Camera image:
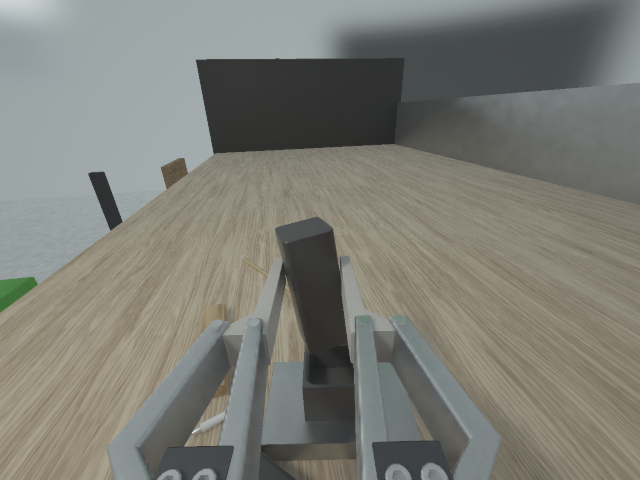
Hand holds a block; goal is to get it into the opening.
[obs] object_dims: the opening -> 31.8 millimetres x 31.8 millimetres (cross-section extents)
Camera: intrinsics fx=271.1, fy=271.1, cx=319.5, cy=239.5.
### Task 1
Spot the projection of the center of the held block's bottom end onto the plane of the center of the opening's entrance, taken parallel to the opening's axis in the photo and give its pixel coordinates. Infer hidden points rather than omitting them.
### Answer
(324, 362)
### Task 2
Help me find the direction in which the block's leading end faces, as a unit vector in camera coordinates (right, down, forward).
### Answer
[0.16, 0.91, 0.39]
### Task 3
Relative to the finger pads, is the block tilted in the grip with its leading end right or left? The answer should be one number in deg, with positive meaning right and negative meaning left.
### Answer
8
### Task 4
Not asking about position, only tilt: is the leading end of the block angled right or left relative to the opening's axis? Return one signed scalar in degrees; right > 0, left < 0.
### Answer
8
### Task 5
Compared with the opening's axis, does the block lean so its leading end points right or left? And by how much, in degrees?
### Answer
Right, 8 deg
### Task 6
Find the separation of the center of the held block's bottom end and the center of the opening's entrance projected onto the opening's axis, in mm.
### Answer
26 mm
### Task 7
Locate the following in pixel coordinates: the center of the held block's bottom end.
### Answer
(323, 334)
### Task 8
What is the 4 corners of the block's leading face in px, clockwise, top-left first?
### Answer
(298, 328), (335, 315), (352, 341), (309, 357)
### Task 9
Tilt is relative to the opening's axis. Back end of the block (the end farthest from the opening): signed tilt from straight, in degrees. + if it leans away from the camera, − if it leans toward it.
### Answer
2°
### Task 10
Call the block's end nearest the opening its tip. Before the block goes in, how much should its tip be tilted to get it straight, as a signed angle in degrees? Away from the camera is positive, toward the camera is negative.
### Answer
+2°
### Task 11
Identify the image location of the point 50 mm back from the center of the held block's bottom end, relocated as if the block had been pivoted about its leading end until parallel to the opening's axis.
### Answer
(321, 269)
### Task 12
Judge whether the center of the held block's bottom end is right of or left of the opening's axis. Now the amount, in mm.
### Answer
Left, 4 mm
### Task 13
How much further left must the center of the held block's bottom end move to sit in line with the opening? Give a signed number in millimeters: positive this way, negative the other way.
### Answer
-4
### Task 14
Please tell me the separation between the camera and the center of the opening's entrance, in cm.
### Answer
21.0 cm
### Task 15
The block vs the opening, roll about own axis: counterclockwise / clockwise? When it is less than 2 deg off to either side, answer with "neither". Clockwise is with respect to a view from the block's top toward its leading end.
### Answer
Counterclockwise
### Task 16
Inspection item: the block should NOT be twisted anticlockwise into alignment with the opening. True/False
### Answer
True
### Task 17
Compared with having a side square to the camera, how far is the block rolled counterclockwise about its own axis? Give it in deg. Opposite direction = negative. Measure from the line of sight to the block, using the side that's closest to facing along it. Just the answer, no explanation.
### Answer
11
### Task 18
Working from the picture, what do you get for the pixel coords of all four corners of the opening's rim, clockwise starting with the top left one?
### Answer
(309, 344), (351, 343), (356, 381), (307, 382)
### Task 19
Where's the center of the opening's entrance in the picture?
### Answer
(331, 361)
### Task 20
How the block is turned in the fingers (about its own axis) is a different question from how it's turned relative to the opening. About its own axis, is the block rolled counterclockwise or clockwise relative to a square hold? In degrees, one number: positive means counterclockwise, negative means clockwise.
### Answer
18
